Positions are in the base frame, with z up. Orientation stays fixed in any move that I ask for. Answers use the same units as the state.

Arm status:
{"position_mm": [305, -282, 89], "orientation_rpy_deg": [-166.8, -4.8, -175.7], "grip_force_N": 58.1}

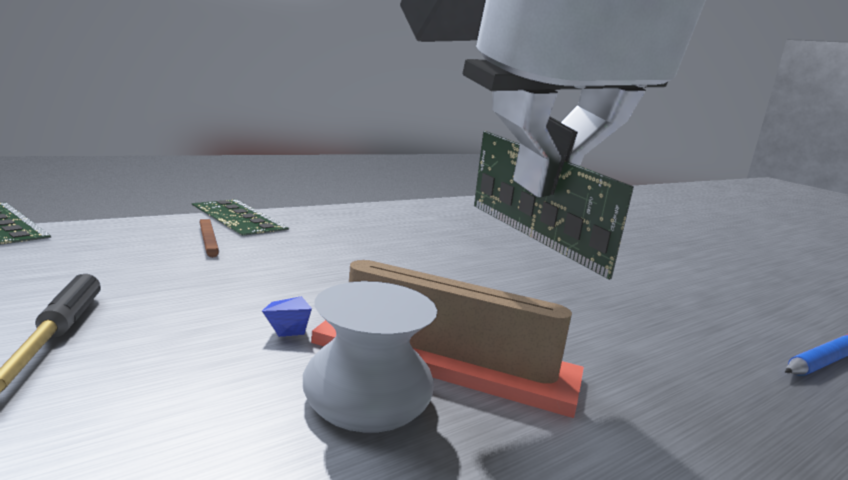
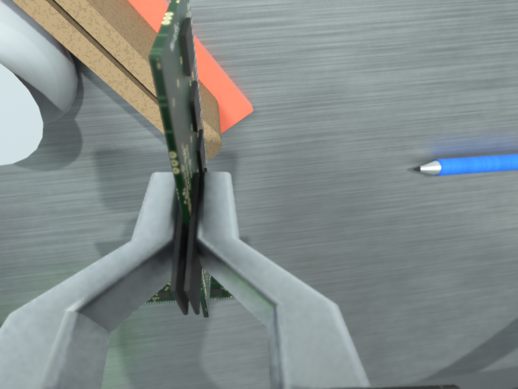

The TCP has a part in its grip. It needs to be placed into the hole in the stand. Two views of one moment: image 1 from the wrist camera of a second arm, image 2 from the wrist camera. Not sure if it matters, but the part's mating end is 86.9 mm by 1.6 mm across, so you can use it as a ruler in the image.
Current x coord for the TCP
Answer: 305
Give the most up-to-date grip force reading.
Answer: 58.1 N
